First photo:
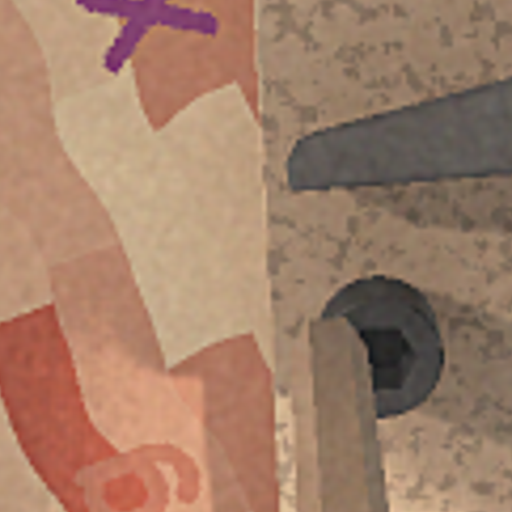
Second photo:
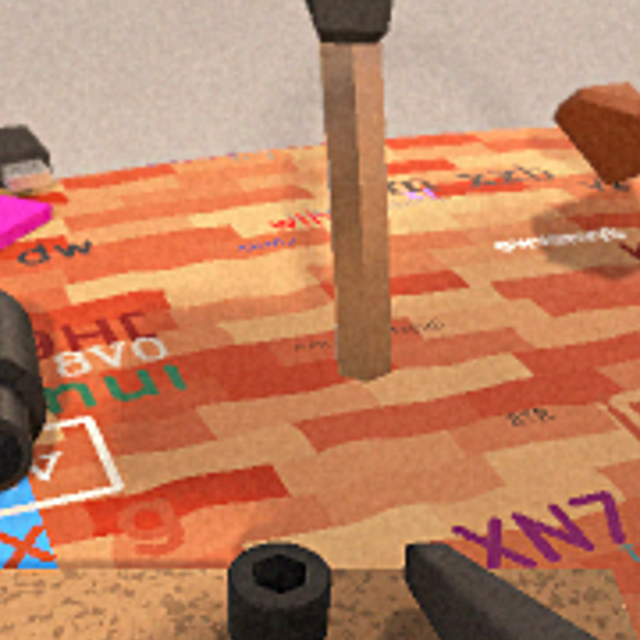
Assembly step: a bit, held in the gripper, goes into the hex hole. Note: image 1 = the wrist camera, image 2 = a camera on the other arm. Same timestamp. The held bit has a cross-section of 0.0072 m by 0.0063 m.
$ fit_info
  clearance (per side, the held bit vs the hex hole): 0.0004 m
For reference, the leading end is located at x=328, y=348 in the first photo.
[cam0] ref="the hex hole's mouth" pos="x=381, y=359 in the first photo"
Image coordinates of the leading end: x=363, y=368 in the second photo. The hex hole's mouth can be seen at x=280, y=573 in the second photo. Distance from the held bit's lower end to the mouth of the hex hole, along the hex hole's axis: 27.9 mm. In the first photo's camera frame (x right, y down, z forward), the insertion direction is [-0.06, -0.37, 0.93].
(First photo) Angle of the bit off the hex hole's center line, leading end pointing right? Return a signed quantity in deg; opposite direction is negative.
-1

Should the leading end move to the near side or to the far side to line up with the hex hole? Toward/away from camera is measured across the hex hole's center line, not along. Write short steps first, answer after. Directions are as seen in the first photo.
The first photo: leading end at x=328, y=348, hex hole at x=381, y=359
The second photo: leading end at x=363, y=368, hex hole at x=280, y=573
Let g be the gap along the axis, d the offset away from the first photo's camera, and s the offset to the right in the first photo
s ≈ -5.2 mm
In the first photo it looks -1.6 mm out along the axis: 0.29 g + 0.96 d + 0.04 s = -1.6
In the second photo it looks 25.1 mm out along the axis: 0.75 g - 0.06 d - 0.66 s = 25.1
Solving: g = 28.1 mm, d = -9.9 mm
=> Far side

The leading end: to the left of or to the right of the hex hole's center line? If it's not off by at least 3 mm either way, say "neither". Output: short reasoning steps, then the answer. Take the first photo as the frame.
Leading end at x=328, y=348, hex hole at x=381, y=359
Gap along the axis ≈ 27.9 mm
Pushed straight in, it lands at x=326, y=274
Its miss has a component of 48.1 px left
Scale that way ≈ 9.2 px/mm
Offset = 48.1 / 9.2 = 5.2 mm
=> Left

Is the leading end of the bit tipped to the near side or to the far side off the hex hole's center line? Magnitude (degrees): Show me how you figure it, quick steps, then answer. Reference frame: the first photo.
If it were straight, the bit would be seen about 16° from end-on
It's seen about 21° from end-on
Its back end leans 21 - 16 = 5° to the far side, so its leading end points to the near side
=> Near side, 5°
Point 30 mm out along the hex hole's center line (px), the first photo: x=391, y=450
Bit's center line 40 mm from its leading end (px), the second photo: x=349, y=46
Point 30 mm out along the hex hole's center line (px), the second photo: x=286, y=377
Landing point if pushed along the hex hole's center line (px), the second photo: x=349, y=546

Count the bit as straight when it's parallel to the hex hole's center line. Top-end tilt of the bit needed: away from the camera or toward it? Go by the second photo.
The top end needs tilting 2° away from the camera.
